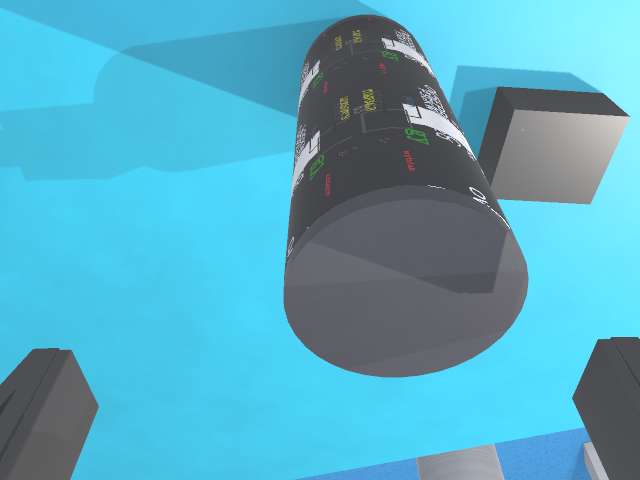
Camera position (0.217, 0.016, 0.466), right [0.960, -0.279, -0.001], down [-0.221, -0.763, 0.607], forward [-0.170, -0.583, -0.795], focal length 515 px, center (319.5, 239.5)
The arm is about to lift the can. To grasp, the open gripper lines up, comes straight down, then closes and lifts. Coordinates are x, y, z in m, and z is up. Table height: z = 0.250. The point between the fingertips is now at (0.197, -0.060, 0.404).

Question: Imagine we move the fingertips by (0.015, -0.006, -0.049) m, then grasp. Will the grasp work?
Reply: Yes.

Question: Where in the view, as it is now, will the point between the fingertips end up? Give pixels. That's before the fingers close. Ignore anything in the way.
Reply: (388, 227)

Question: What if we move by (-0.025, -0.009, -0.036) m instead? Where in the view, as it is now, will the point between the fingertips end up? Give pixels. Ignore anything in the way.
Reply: (245, 299)

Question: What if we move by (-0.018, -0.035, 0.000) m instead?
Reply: (299, 478)

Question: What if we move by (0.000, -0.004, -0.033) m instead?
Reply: (334, 272)

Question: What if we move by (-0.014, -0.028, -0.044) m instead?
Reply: (308, 318)
